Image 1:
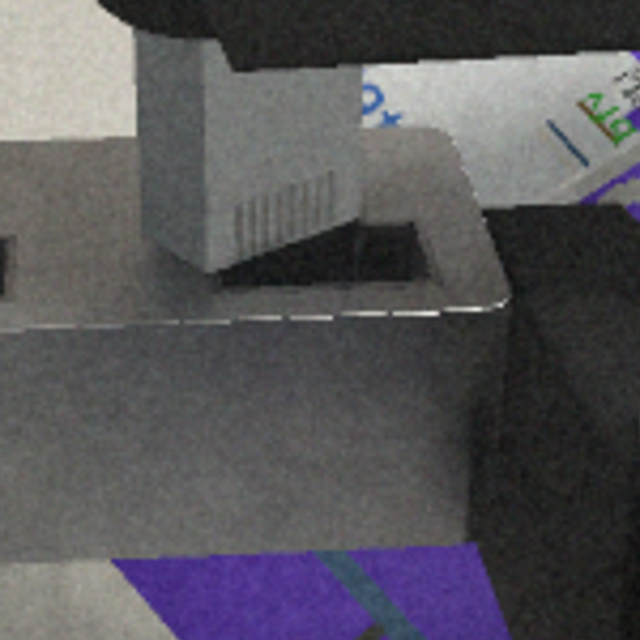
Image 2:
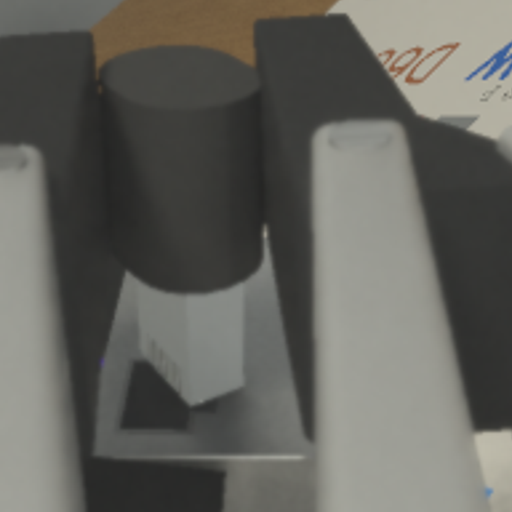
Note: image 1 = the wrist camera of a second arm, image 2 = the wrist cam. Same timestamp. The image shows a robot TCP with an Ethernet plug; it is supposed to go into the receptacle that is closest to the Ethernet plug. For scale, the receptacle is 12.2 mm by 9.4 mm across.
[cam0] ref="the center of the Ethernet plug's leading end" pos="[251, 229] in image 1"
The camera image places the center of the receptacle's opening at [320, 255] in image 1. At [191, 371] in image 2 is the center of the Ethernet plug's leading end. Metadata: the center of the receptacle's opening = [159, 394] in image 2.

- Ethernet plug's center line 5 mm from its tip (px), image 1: [250, 153]
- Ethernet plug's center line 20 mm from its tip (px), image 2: [184, 212]
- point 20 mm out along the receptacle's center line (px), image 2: [146, 234]
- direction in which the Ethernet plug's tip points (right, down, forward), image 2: [0.02, 0.91, 0.41]
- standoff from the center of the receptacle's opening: 0 mm
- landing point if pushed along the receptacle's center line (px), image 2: [191, 373]
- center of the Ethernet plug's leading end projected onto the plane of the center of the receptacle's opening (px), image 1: [251, 233]
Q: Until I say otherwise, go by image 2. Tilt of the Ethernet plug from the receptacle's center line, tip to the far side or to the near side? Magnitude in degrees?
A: 0 degrees
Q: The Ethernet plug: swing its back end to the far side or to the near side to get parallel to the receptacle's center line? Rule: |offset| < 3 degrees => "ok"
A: ok
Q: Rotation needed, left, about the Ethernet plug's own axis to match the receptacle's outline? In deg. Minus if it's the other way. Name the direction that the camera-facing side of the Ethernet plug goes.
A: 34
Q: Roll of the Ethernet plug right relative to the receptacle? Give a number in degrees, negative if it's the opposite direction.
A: 34
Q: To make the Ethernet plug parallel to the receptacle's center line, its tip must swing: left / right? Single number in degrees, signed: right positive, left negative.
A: 1
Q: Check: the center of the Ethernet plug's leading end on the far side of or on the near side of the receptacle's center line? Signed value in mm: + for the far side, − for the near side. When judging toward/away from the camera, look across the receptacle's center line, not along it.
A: 3
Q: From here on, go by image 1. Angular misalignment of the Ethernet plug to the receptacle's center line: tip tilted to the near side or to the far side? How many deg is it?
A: 1 degree to the near side
